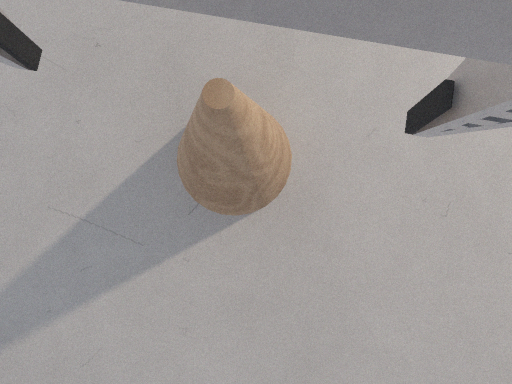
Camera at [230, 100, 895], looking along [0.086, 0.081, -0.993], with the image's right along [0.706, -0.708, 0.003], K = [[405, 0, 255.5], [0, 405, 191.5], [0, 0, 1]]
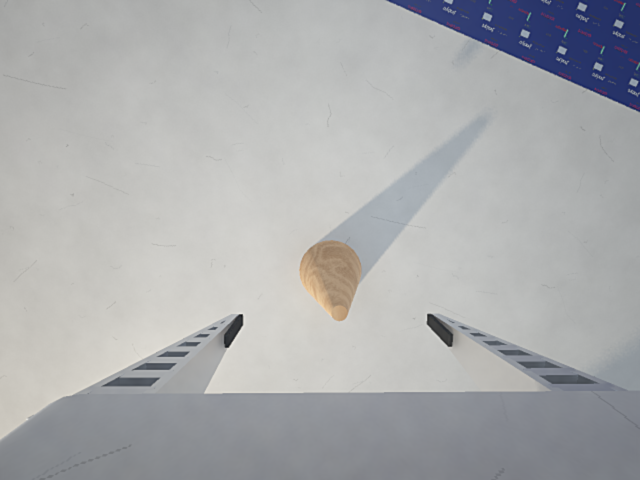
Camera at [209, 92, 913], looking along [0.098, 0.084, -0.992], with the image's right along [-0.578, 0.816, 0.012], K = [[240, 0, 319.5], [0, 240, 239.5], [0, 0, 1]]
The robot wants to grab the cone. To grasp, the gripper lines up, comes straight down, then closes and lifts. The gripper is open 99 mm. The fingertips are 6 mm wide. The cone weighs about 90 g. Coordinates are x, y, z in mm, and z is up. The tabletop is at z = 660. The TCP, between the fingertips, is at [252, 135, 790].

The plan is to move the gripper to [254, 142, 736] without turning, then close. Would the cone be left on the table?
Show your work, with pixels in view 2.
Open fingertips: [271, 294] and [400, 294]
Their height above the table: 76 mm
Way in: clear.
The fingers overlap it by 31 mm from their tips.
Width at the pads: 26 mm
Once gripped, the pads press on it about 15° from head-on.
Weight: about 90 g
Center of mass: [332, 279], 1 mm horizontally from the middle of where it's gripped
The pads can hold that.
Answer: No
